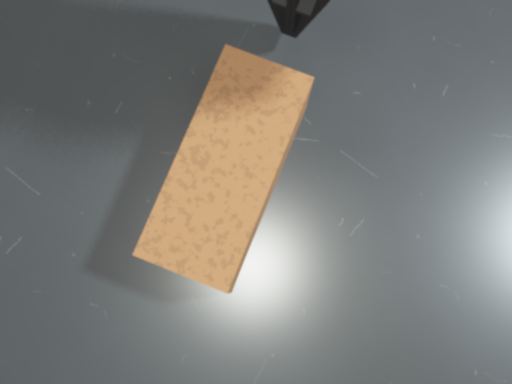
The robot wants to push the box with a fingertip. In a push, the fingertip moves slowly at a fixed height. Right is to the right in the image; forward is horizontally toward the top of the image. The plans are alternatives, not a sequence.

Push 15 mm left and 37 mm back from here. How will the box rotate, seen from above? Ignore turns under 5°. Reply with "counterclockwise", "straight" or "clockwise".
straight

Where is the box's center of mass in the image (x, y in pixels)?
(228, 173)

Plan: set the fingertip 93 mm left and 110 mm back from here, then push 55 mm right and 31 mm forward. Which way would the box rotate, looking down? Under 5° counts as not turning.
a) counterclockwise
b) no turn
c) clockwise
a

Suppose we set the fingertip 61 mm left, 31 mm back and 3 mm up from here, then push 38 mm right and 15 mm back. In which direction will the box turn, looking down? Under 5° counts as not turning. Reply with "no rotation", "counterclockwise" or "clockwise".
clockwise

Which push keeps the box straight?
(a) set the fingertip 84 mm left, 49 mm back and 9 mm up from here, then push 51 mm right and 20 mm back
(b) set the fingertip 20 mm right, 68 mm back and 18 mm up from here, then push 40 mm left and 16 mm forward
(a)

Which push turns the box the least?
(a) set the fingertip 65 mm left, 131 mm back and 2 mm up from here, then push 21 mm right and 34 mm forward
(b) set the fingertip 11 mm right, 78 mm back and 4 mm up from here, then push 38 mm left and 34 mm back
(a)

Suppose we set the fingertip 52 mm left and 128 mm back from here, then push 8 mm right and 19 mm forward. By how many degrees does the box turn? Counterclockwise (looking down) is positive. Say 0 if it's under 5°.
0

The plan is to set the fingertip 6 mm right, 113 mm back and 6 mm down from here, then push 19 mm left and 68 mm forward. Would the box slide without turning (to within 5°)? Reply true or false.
false

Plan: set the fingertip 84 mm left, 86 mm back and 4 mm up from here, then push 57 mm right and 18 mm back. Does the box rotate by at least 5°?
Yes.
